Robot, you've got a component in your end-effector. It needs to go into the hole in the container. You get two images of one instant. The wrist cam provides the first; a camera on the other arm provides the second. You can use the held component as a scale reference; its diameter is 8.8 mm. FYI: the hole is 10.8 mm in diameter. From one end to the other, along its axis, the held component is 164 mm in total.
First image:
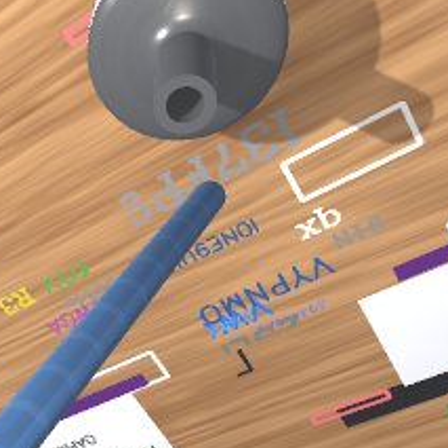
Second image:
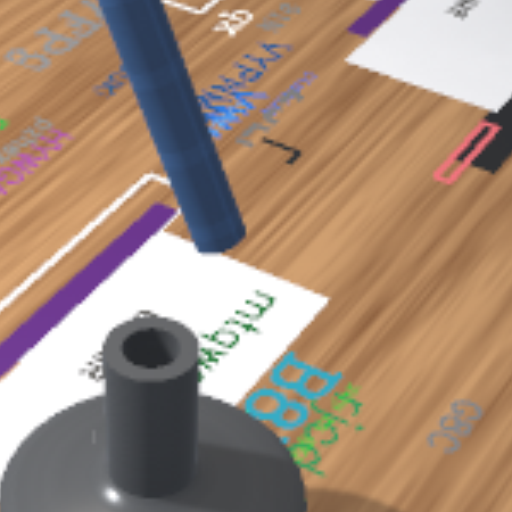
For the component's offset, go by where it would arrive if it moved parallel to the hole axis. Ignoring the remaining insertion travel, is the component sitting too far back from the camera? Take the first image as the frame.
Yes.
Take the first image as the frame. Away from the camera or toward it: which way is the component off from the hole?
away
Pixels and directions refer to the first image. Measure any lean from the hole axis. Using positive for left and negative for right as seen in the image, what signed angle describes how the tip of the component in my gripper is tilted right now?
-14°
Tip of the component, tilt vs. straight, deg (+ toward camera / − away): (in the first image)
-14°
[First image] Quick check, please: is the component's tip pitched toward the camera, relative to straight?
No
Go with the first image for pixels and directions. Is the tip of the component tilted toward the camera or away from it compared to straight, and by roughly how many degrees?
Away from the camera, 14°
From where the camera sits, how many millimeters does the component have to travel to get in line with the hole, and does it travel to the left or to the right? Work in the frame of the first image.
6 mm, to the left
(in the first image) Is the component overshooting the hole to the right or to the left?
right
